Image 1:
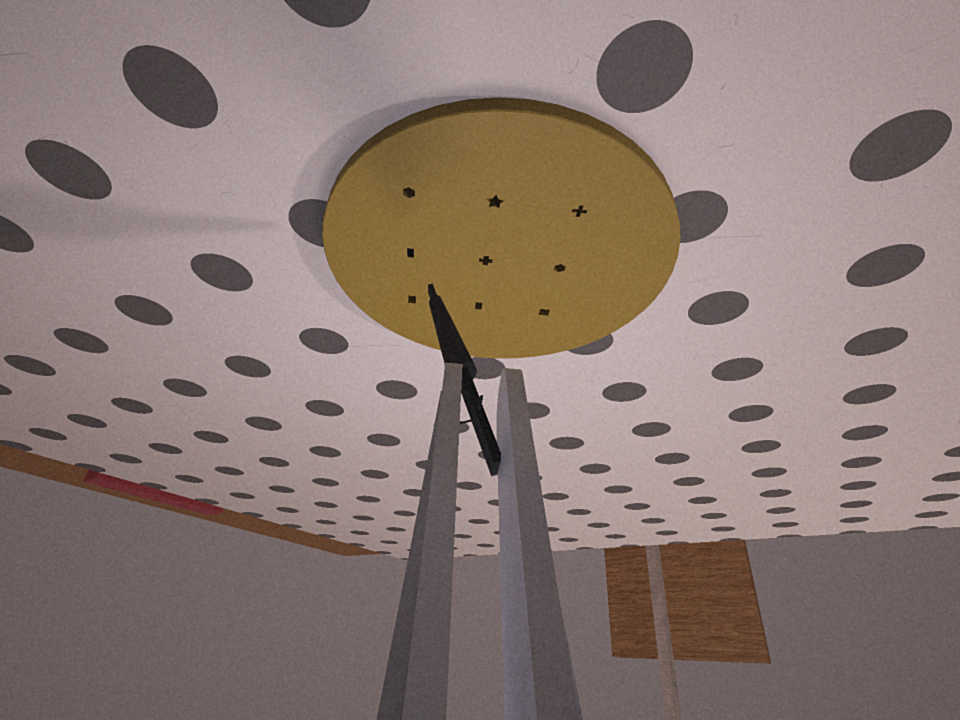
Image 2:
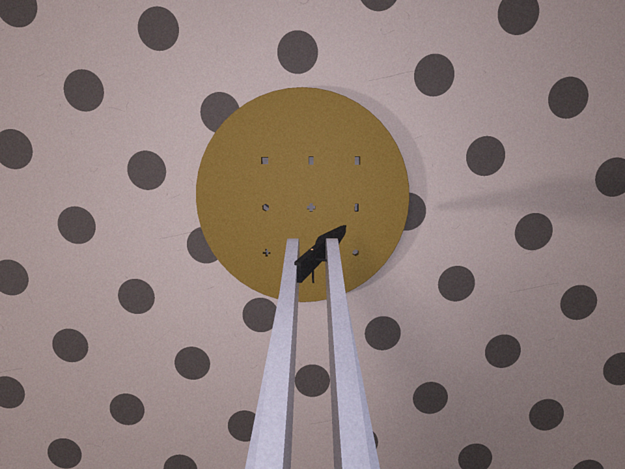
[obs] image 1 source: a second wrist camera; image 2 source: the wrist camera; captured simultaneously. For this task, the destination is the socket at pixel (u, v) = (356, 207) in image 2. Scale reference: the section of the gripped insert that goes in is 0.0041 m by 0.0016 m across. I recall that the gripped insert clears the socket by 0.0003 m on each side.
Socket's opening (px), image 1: [410, 253]
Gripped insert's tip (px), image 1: [430, 288]
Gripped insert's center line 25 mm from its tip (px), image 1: [451, 344]
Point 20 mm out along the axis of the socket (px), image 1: [403, 295]
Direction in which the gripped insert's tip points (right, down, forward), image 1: [-0.31, -0.77, 0.56]
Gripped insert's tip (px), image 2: [344, 228]
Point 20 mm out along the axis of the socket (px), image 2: [361, 209]
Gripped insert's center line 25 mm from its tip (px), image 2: [331, 240]
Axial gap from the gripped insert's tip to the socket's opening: 23.3 mm
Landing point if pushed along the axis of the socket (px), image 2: [341, 223]
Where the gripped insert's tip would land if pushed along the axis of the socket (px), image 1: [436, 236]
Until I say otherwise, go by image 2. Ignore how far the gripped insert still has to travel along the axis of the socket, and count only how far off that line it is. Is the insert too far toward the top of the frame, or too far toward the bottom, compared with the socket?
Too far toward the bottom
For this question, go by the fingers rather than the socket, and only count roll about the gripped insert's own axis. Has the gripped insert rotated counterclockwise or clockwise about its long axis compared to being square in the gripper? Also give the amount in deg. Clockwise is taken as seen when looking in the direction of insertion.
Hard to tell from this view: somewhere between 16° clockwise and 15° counterclockwise. I'd look again from closer, or from another side.
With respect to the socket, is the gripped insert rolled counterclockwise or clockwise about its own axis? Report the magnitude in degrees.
Can't tell exactly from this view: somewhere between 9° clockwise and 23° counterclockwise. I'd look again from closer, or from another side.
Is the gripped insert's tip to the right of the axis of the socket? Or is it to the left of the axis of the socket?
Left
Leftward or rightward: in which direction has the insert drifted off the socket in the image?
Leftward
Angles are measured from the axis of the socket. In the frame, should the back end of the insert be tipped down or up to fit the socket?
up
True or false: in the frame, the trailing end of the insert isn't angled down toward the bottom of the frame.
False
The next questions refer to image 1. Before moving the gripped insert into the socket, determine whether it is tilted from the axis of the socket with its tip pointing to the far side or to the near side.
Far side
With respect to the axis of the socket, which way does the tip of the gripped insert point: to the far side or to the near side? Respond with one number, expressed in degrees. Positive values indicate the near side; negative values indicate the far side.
-9
